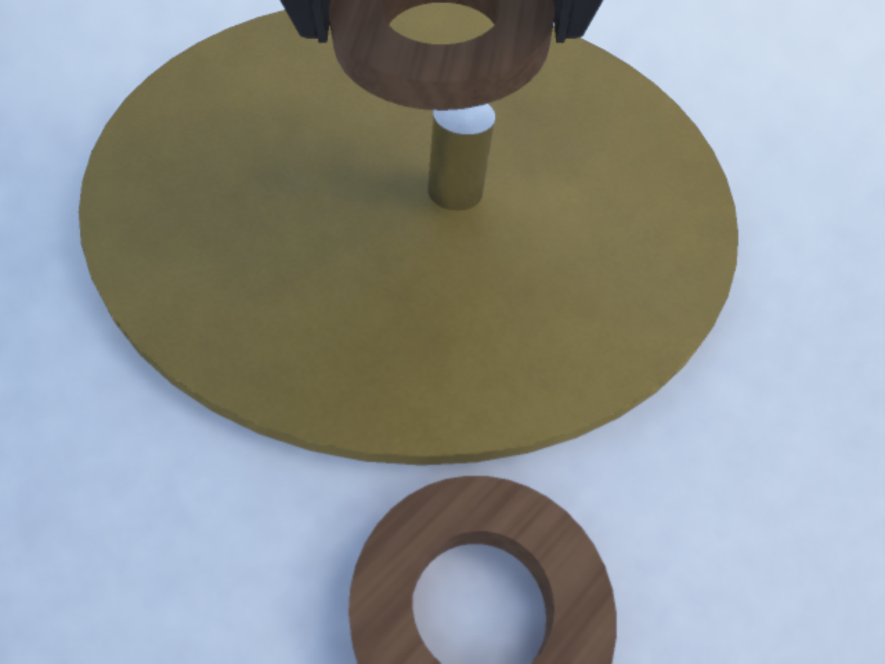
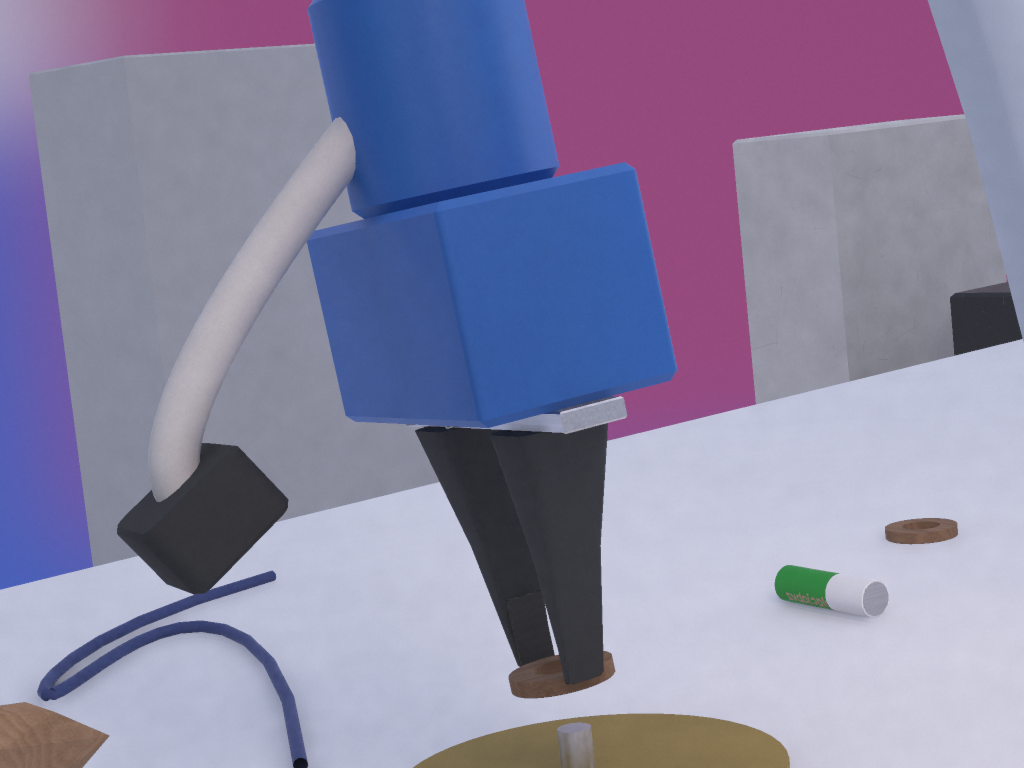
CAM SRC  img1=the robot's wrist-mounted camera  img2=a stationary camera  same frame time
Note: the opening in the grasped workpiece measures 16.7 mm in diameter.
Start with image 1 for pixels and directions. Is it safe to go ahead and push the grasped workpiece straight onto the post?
Not yet. Swing the grasped workpiece's top 3.8 degrees right and 5.2 degrees to the far side, pivoting on its bottom. Move the grasped workpiece 5 mm right. Then guide it straight on.
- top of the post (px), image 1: (464, 114)
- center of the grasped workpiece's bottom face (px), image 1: (441, 37)
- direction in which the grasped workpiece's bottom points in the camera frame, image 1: [0.00, 0.51, 0.86]
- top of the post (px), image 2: (574, 727)
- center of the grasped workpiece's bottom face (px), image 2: (563, 682)
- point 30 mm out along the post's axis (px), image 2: (563, 628)
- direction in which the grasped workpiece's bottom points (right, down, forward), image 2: [0.21, 0.97, 0.09]
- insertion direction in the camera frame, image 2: [0.10, 0.99, 0.12]
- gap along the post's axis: 13 mm
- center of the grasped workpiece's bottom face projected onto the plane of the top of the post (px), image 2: (568, 724)
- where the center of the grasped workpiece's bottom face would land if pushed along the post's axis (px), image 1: (435, 112)
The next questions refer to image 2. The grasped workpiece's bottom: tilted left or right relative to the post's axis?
right
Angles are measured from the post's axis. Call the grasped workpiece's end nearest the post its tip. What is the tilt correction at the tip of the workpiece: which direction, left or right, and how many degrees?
Left, 6.2°
